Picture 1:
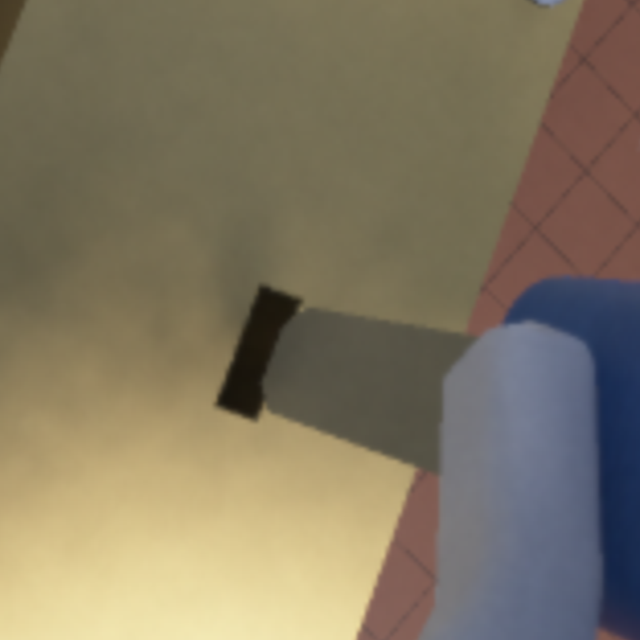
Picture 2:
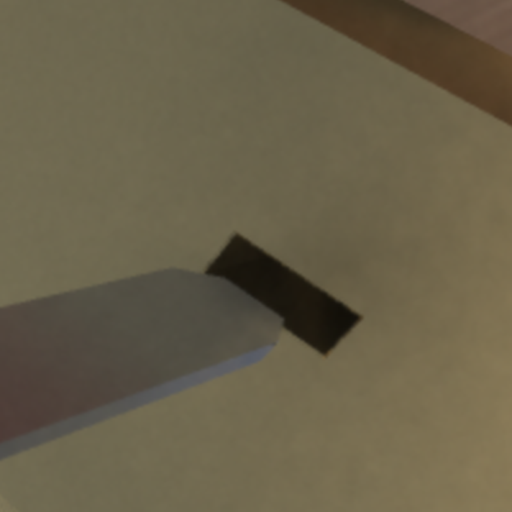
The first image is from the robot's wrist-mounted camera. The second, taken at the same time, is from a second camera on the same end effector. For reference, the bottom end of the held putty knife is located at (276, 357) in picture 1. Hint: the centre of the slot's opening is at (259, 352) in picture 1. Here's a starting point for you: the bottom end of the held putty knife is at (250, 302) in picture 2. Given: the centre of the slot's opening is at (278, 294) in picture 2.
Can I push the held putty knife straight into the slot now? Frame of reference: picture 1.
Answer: Yes. It's lined up and straight, so push it straight in.
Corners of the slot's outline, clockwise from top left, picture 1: (261, 284), (301, 300), (256, 420), (216, 405)
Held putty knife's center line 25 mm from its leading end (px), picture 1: (348, 376)
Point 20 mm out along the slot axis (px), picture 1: (311, 366)
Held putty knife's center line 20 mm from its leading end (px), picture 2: (158, 330)
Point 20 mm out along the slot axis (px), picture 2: (193, 319)
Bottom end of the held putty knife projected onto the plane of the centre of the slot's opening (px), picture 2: (278, 294)
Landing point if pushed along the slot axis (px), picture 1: (259, 352)
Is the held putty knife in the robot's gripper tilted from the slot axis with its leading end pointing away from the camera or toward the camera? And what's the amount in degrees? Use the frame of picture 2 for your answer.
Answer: 0 degrees
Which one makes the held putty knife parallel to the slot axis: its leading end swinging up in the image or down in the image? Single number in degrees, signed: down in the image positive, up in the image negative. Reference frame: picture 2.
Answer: 0
